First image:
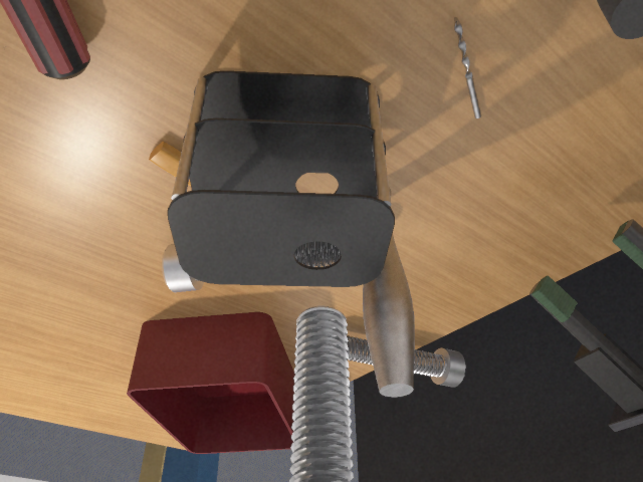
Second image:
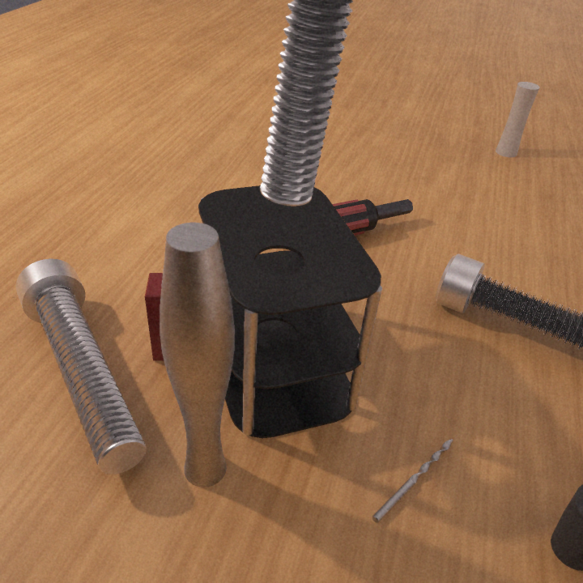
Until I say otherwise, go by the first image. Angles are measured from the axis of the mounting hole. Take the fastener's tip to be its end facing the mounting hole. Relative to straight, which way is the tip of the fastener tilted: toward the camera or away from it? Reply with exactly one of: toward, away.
away
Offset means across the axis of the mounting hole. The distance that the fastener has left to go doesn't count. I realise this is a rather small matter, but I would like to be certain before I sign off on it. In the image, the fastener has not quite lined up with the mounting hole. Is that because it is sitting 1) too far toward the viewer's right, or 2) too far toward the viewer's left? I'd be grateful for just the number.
1
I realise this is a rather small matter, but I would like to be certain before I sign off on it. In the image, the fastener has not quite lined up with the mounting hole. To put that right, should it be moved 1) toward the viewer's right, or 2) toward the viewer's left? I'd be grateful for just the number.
2
